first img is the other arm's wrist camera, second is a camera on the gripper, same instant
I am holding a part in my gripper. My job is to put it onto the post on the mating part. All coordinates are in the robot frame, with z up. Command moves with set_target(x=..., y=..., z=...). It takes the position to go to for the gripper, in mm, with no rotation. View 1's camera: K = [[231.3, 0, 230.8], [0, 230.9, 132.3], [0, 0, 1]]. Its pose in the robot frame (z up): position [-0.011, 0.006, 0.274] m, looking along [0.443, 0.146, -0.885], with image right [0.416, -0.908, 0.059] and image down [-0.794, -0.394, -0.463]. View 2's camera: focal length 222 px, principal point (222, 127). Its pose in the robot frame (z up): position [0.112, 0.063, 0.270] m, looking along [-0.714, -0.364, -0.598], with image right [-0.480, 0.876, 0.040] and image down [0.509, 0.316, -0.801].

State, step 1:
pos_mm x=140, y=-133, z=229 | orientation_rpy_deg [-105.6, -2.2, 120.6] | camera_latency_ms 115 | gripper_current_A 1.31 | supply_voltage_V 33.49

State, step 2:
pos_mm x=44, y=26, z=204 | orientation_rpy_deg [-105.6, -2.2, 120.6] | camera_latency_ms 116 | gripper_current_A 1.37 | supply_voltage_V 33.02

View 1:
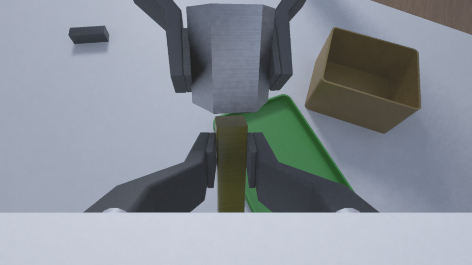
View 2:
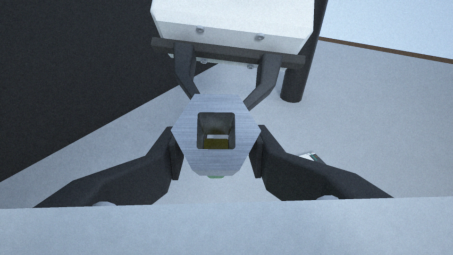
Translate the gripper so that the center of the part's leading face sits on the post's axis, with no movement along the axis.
set_target(x=44, y=26, z=204)
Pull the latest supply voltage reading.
33.02 V
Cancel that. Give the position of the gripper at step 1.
x=140, y=-133, z=229
